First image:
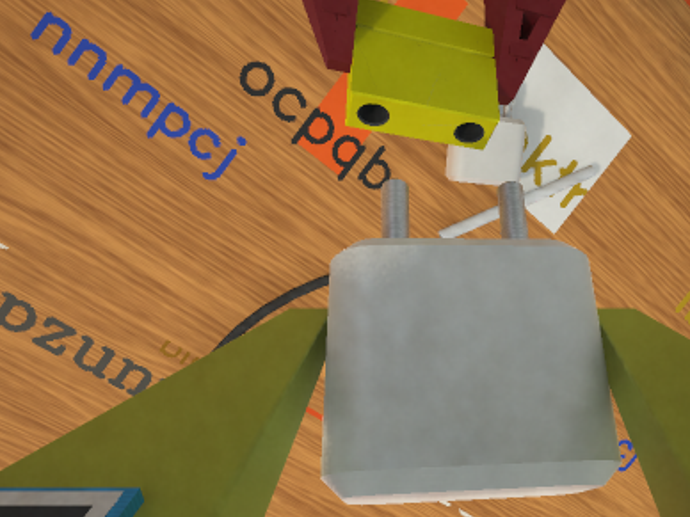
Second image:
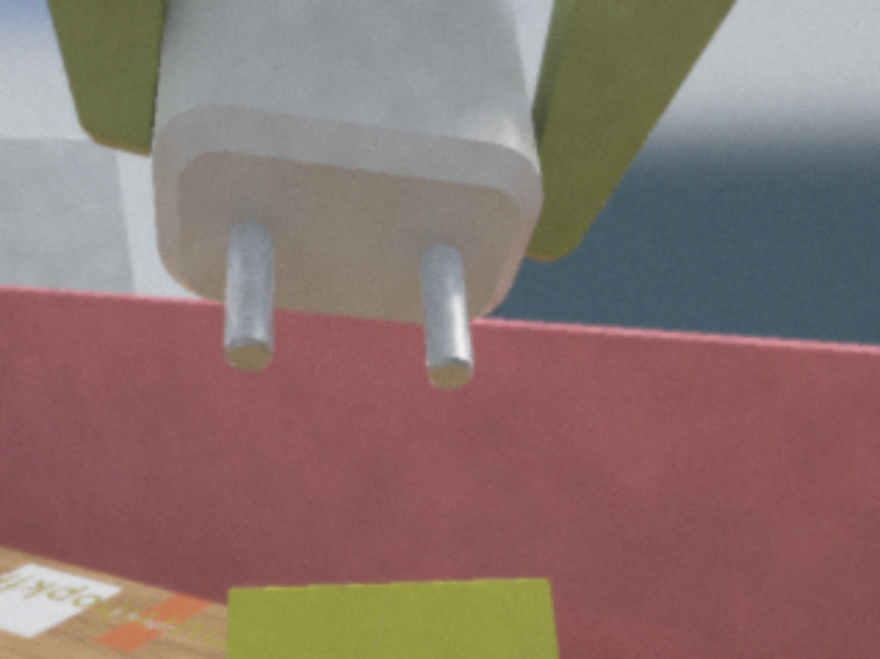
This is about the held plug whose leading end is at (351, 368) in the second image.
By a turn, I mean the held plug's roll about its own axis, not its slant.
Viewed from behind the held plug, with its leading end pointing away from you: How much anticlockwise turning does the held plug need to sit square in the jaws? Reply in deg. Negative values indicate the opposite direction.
6.2

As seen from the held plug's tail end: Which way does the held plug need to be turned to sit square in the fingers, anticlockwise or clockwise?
anticlockwise

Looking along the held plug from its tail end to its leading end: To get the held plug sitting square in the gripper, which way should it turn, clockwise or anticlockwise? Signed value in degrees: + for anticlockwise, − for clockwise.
6.2

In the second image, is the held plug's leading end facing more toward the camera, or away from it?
toward
